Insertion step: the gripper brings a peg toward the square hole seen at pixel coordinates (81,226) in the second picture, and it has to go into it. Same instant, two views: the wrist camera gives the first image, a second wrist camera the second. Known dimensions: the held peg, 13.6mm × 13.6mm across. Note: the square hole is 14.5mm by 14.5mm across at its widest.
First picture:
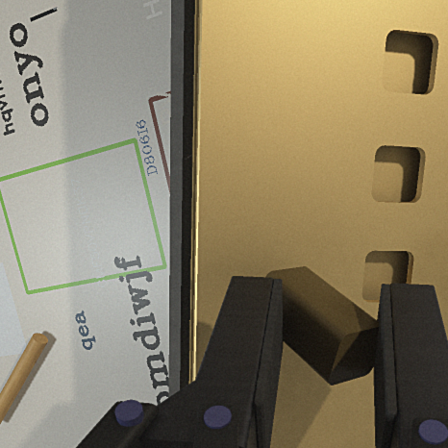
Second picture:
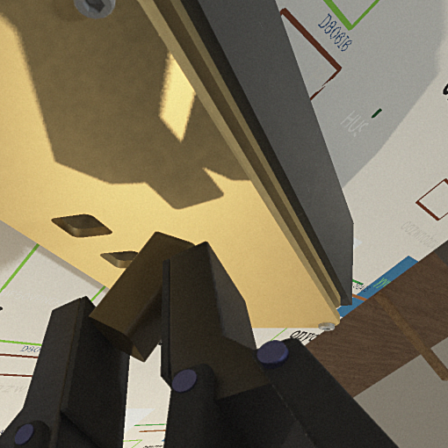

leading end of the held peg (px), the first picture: [283, 292]
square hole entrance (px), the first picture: [388, 276]
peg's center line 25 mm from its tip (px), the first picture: [349, 348]
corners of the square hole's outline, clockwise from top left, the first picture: [366, 250], [414, 251], [408, 301], [361, 302]
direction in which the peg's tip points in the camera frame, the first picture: [-0.57, -0.52, 0.64]
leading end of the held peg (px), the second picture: [181, 254]
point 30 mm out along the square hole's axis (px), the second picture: [66, 325]
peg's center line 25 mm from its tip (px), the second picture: [123, 330]
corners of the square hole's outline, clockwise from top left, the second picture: [47, 218], [89, 213], [115, 233], [75, 238]
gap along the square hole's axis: 0.0120 m
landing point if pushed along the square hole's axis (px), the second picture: [185, 210]
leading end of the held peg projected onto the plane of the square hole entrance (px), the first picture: [271, 282]
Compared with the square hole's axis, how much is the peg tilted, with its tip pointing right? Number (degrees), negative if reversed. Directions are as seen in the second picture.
29
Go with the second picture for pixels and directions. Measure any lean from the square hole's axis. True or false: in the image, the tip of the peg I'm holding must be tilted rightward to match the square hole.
False
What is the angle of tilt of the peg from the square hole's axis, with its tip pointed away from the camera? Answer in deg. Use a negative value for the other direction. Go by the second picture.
4
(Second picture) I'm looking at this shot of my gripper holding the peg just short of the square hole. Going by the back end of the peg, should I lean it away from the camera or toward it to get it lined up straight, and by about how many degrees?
Away from the camera, 4°
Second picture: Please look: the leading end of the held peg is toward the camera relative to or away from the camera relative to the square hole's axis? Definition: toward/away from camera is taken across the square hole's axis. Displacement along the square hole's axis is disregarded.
toward
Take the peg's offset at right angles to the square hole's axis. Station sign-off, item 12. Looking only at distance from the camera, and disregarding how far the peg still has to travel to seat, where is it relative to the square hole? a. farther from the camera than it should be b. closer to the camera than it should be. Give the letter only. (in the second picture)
b
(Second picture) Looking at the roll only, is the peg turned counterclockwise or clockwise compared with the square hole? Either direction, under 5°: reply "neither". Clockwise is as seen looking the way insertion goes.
neither
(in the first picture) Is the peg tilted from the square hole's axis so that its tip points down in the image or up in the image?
up
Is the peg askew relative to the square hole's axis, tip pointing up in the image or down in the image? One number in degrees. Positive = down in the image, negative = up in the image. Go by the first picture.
-19
